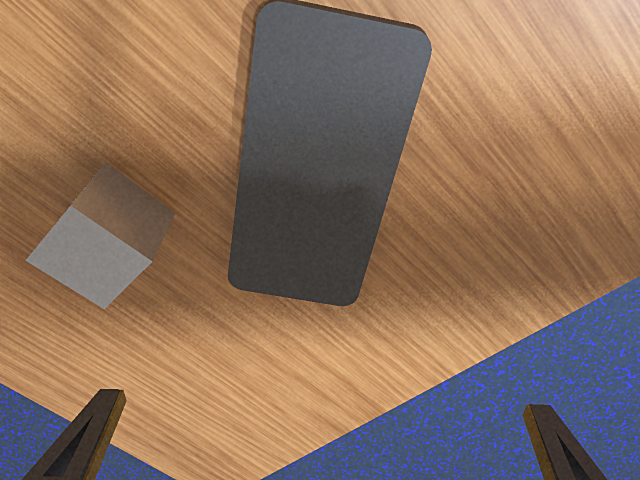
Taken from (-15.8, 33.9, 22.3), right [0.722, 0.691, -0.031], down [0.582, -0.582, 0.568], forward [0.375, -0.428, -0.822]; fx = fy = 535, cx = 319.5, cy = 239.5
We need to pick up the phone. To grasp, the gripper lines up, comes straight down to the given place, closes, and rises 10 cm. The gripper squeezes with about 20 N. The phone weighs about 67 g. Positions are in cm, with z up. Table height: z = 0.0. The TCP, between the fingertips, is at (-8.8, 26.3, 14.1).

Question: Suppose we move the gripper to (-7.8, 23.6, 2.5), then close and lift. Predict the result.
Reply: The fingers miss it, and close on air.
